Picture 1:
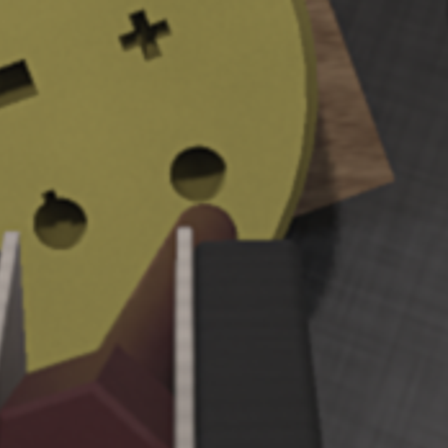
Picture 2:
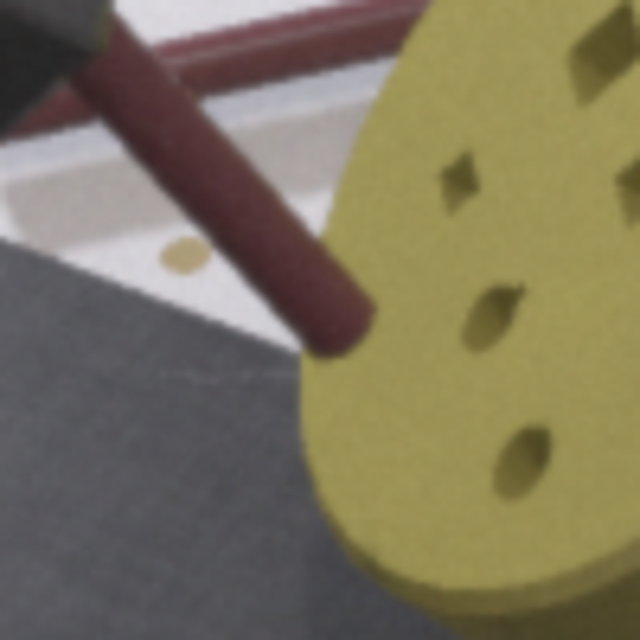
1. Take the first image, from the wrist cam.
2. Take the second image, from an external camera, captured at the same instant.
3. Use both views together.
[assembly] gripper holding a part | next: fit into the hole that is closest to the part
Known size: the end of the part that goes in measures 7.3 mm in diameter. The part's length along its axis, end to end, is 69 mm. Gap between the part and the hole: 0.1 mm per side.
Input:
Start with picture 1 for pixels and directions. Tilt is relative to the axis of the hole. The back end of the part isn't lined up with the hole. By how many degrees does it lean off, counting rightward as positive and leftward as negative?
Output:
-8°
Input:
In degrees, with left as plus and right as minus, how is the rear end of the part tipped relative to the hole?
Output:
+8°
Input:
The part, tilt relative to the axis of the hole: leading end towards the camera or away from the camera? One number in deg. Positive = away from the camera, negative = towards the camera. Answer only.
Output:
9
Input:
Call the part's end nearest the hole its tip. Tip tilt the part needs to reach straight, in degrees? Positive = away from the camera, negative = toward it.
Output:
-9°
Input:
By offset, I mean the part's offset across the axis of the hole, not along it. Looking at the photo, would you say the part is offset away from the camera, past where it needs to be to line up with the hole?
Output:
No
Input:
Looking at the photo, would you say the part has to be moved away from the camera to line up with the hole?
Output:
Yes
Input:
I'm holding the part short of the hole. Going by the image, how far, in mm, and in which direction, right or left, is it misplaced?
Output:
0.8 mm, right
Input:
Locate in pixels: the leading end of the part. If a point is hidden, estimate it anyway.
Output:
[206, 234]
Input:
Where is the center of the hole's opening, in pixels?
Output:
[198, 174]
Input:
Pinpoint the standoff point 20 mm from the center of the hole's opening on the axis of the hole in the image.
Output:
[199, 238]
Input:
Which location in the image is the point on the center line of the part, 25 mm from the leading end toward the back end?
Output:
[172, 299]
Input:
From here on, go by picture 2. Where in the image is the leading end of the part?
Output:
[347, 334]
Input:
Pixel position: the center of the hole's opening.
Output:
[522, 463]
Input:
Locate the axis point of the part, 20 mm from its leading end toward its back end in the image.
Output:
[217, 188]
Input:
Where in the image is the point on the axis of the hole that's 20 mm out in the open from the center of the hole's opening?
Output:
[366, 360]
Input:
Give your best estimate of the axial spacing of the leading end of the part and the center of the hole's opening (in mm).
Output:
24.7
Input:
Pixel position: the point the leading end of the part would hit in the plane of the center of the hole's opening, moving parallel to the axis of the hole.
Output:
[541, 461]
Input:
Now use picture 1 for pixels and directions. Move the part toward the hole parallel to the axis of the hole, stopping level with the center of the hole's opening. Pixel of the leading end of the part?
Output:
[204, 155]
